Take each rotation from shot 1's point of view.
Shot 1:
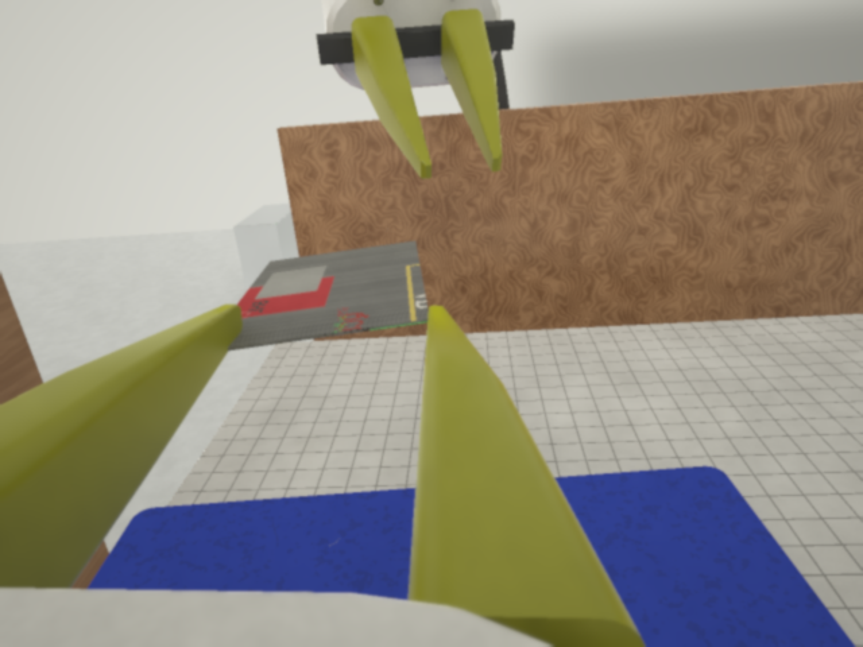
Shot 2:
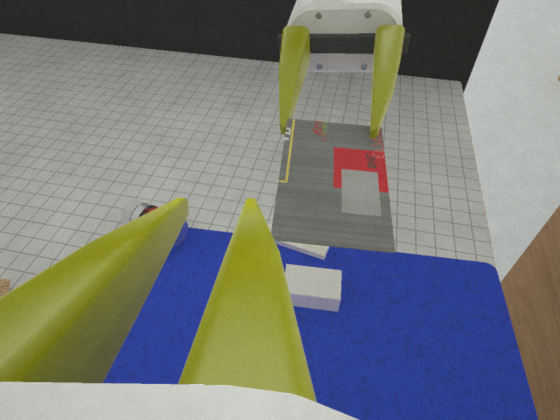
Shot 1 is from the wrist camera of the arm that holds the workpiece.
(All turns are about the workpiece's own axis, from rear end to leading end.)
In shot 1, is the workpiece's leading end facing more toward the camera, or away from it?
Away

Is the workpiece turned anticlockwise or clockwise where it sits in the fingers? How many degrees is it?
Anticlockwise, 8 degrees
